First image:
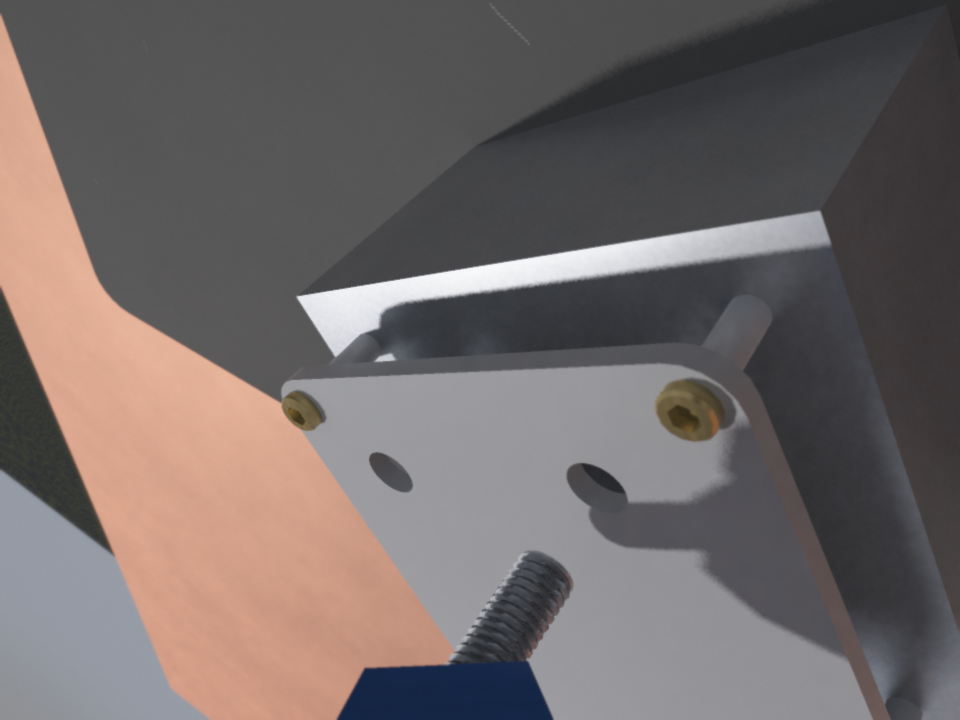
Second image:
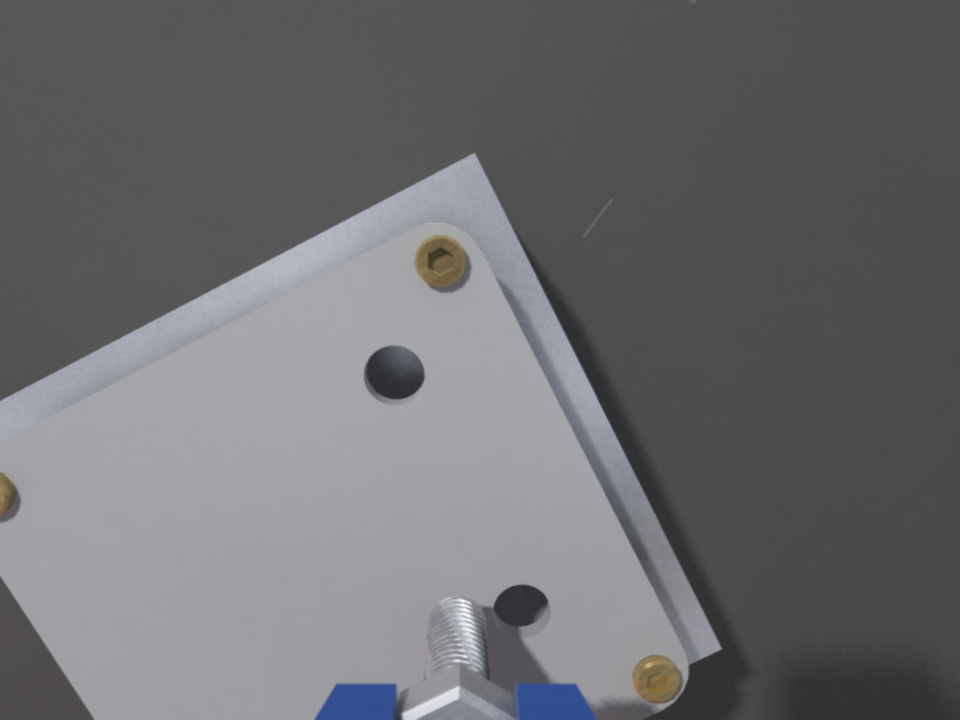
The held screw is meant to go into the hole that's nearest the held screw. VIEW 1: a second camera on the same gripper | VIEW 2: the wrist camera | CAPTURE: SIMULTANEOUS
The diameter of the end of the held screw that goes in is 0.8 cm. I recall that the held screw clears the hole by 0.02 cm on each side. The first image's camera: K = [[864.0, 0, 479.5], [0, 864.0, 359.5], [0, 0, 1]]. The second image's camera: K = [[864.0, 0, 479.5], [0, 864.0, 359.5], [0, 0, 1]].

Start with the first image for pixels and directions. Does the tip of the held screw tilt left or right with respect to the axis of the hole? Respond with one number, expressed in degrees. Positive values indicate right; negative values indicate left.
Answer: 0

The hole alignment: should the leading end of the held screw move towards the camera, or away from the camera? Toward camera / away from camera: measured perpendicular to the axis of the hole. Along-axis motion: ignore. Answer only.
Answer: towards
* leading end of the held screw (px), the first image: (547, 570)
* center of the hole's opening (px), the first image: (596, 488)
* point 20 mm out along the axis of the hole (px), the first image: (512, 615)
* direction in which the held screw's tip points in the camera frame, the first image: [0.54, -0.60, 0.59]
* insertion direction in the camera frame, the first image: [0.54, -0.60, 0.59]
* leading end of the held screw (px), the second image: (457, 621)
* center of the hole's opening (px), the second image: (521, 611)
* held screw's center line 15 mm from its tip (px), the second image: (456, 681)
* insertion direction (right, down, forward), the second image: [-0.02, -0.17, 0.98]
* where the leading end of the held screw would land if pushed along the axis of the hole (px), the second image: (457, 595)
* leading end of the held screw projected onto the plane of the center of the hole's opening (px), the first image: (577, 525)
